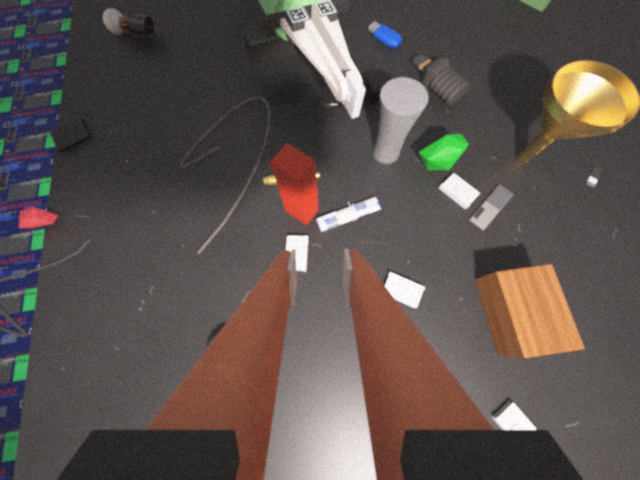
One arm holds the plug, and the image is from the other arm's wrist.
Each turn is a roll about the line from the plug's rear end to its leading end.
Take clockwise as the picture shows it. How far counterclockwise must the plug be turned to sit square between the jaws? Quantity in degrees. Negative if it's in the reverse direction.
-4.1
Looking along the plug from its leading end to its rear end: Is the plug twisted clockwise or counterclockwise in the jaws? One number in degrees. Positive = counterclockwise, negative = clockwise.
+4.1
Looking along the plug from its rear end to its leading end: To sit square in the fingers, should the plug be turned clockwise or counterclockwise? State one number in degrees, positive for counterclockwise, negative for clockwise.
+4.1
